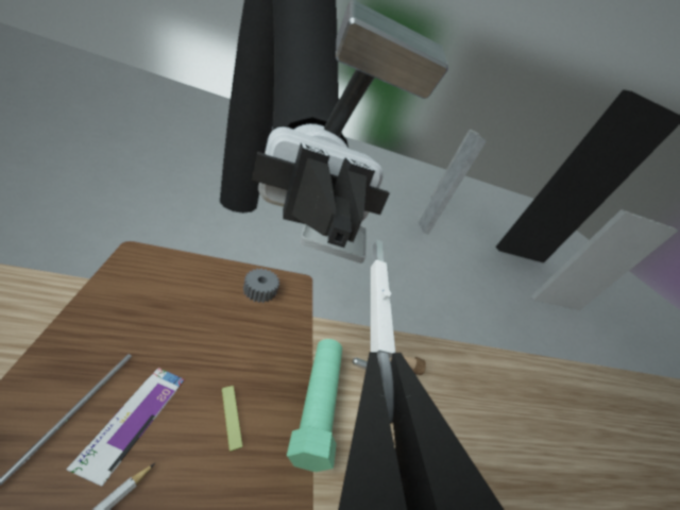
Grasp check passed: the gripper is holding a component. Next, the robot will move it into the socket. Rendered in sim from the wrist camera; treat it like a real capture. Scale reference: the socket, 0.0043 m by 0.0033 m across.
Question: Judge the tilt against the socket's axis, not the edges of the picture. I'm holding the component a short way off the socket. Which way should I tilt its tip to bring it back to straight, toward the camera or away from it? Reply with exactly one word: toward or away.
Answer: away
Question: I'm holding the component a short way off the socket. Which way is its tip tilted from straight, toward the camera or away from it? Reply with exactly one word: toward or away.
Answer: toward
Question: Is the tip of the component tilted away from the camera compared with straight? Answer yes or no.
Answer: no
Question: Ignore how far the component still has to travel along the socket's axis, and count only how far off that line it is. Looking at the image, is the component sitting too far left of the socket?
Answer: No
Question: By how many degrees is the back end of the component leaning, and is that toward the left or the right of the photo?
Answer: 4.8°, toward the left.
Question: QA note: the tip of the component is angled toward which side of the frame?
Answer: Right
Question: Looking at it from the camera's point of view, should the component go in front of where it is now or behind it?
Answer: front
